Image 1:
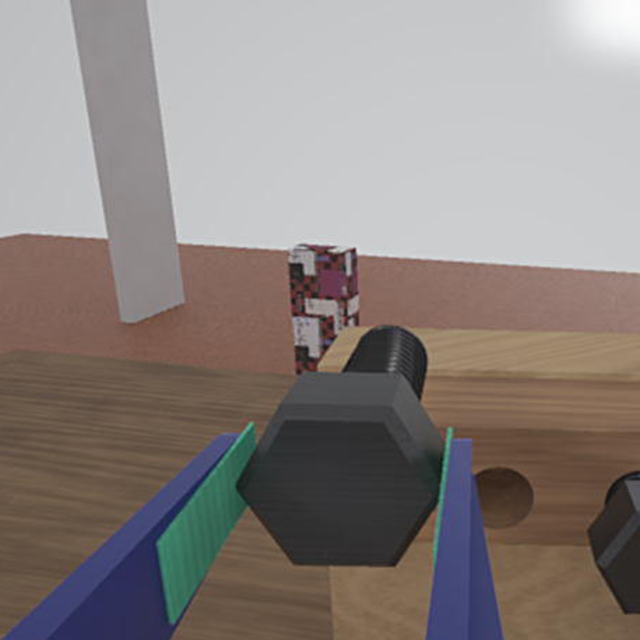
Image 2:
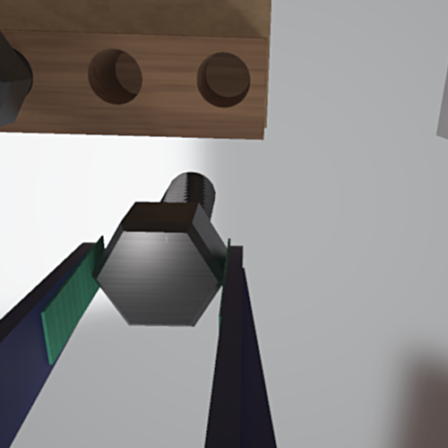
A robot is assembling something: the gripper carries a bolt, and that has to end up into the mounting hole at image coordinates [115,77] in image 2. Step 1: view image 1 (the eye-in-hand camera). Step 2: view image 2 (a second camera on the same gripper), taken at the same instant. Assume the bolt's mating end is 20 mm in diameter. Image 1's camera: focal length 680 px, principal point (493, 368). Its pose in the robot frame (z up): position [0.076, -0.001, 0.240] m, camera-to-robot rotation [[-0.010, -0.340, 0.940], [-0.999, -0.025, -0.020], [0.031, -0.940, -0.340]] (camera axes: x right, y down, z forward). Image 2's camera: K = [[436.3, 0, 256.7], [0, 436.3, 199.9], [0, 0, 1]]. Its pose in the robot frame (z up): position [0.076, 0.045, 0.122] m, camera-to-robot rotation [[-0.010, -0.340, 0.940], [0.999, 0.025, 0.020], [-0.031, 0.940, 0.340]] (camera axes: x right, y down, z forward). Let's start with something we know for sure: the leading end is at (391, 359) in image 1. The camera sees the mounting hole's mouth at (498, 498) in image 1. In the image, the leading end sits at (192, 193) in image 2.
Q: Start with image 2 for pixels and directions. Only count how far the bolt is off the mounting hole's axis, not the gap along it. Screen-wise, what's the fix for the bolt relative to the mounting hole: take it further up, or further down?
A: Take it further up on the screen.
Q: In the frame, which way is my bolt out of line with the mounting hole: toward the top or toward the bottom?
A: bottom
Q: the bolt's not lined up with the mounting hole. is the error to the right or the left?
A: to the right
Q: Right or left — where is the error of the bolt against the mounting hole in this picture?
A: Right
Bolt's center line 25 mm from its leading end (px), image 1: (377, 395)
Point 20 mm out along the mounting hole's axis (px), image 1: (499, 537)
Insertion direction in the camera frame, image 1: [-0.01, -0.34, 0.94]
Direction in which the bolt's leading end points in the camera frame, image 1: [-0.01, -0.34, 0.94]
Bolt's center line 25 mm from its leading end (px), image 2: (182, 216)
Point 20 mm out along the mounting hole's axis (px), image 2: (97, 81)
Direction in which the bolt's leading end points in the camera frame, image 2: [-0.01, -0.34, 0.94]
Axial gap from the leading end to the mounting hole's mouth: 6 mm
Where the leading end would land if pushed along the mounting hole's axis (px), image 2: (194, 189)
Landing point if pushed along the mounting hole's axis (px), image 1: (394, 352)
